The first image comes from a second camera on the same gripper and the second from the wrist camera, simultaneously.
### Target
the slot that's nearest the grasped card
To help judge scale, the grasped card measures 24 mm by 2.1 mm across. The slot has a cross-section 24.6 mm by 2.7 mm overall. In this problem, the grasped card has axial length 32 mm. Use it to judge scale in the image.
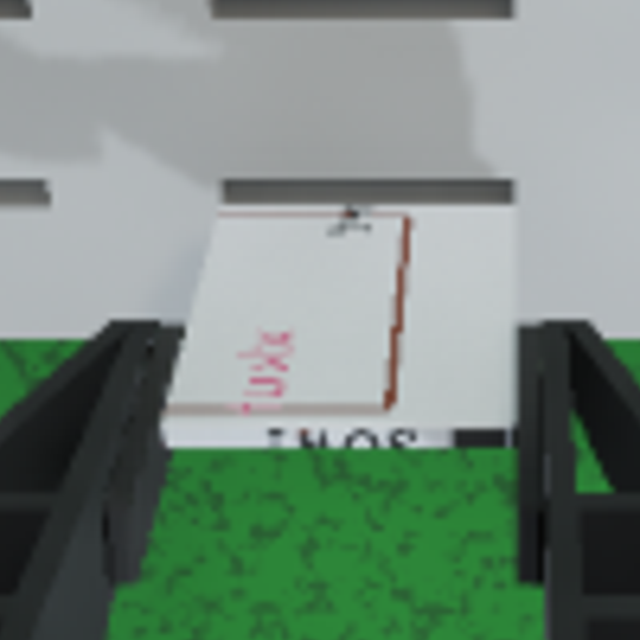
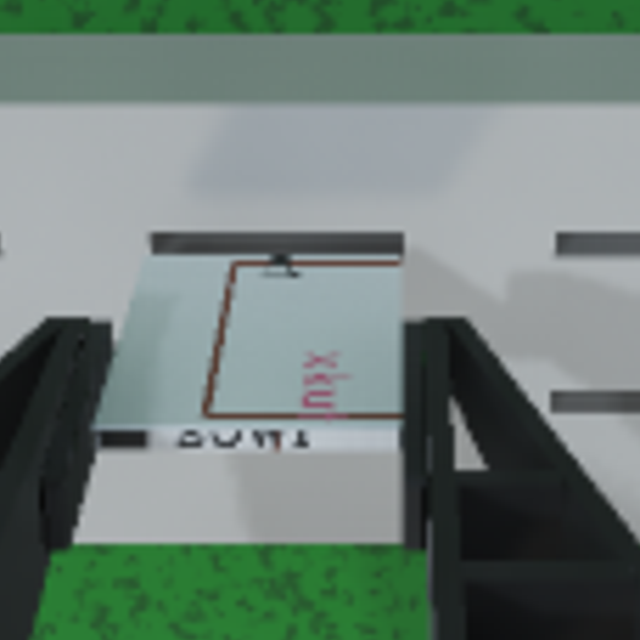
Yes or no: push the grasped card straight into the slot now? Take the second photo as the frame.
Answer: Yes. It's lined up and straight, so guide it straight in.
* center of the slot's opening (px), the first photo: (368, 192)
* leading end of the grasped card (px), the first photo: (367, 214)
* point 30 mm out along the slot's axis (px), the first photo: (341, 390)
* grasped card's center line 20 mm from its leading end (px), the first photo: (350, 344)
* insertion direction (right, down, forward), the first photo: [0.00, -0.41, 0.91]
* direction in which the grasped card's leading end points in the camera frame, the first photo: [0.00, -0.41, 0.91]
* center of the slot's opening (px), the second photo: (277, 244)
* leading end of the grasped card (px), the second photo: (272, 262)
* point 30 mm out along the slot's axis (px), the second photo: (254, 401)
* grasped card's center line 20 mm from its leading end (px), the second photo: (257, 366)
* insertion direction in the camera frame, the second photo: [0.00, -0.34, 0.94]
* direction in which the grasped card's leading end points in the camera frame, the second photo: [0.00, -0.34, 0.94]
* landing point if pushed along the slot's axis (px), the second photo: (275, 244)
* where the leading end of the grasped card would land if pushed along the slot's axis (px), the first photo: (370, 191)
